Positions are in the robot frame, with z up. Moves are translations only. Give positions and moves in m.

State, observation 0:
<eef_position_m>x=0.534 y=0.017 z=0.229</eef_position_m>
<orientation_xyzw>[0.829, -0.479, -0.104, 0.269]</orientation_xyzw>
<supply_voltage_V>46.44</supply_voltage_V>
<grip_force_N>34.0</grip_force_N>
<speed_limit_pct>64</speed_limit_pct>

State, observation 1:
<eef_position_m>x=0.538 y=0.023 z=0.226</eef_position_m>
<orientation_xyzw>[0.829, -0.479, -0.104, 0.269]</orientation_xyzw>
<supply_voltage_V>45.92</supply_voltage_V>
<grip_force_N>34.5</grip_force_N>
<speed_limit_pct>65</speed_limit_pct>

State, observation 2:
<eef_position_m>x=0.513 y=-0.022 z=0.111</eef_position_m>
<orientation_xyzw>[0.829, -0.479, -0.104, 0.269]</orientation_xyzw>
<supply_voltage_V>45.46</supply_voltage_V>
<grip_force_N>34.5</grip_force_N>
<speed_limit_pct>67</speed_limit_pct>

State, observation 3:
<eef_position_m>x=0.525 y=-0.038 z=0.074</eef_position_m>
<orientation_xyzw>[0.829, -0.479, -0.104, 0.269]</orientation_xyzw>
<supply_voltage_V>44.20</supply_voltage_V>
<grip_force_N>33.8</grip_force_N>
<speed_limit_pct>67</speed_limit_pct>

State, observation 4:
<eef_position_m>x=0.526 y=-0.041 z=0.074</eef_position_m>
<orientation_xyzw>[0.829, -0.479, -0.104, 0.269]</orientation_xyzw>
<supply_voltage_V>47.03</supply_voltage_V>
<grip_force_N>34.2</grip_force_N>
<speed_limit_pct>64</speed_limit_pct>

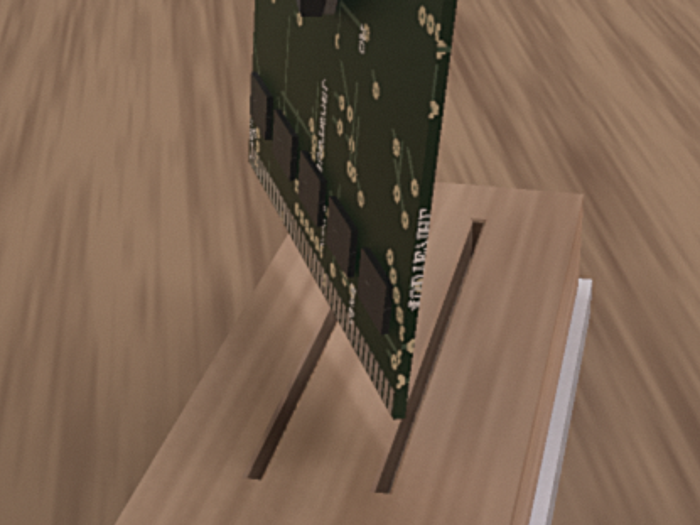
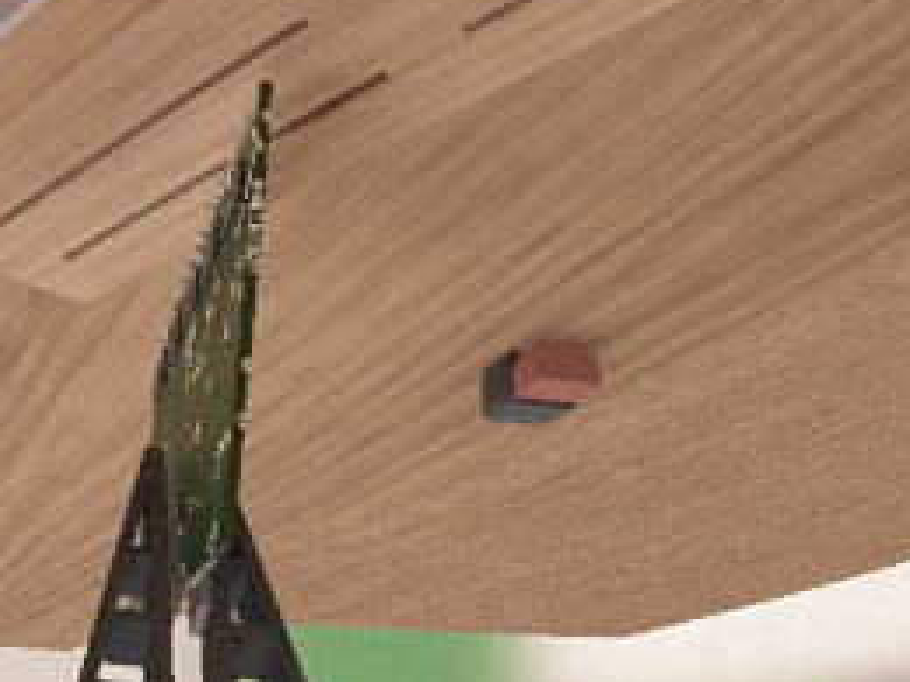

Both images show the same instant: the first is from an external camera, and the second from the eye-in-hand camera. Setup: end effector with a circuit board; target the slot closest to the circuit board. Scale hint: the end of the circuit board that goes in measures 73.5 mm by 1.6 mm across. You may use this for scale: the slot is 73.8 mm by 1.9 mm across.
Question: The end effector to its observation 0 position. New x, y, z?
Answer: x=0.534 y=0.017 z=0.229

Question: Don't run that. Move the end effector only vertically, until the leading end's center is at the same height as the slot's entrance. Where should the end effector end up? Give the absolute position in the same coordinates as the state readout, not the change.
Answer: x=0.526 y=-0.041 z=0.066
